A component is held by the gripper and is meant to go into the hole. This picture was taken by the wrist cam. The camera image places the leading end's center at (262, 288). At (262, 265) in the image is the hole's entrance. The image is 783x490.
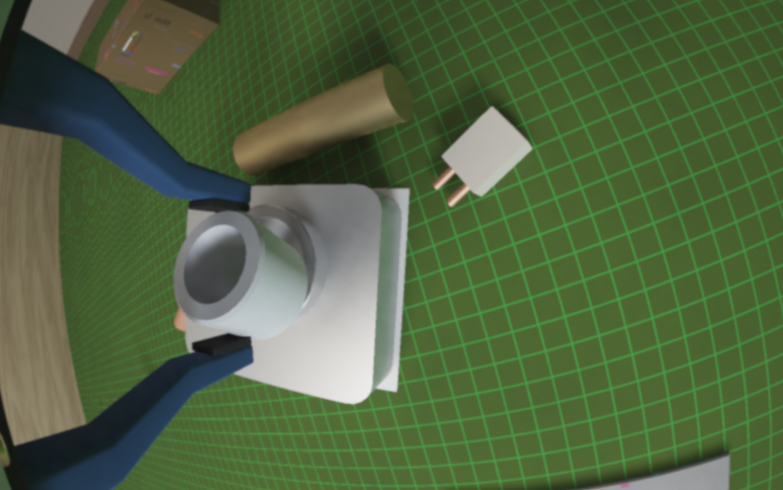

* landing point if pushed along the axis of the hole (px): (275, 286)
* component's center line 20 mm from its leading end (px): (223, 268)
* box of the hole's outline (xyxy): [227, 216, 304, 313]
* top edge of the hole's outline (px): (258, 216)
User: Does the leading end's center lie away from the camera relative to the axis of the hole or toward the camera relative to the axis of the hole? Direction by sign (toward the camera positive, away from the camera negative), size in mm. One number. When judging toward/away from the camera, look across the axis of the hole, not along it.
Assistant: 4.2
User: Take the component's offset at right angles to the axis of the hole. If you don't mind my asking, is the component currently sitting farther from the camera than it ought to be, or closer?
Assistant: closer
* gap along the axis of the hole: 7.2 mm
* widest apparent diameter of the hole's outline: 97 px
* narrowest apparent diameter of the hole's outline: 77 px
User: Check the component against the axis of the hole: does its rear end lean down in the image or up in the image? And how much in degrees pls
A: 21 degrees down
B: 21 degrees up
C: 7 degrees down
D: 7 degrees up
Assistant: B
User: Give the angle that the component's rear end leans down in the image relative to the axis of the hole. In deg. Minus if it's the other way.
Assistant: -21
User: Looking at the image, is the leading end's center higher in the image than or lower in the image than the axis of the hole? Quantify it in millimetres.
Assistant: lower, 7.6 mm
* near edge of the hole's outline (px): (304, 260)
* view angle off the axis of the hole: 37 degrees
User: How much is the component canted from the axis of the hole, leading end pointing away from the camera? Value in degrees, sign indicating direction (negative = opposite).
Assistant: 4
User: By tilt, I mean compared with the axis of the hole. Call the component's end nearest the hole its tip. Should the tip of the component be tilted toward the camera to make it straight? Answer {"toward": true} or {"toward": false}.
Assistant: {"toward": true}
